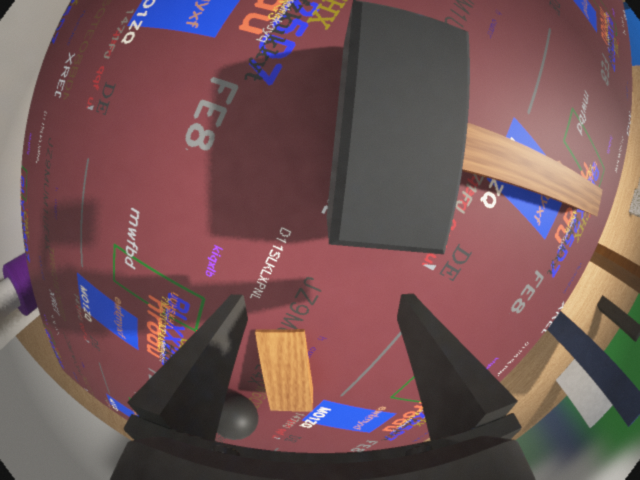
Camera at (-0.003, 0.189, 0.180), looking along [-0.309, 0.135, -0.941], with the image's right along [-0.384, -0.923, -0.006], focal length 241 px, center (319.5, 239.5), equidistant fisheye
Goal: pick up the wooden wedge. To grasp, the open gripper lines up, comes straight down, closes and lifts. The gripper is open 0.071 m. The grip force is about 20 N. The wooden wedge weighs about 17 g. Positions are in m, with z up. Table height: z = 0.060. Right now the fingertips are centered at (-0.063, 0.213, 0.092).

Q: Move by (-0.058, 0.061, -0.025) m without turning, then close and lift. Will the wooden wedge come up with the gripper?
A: Yes
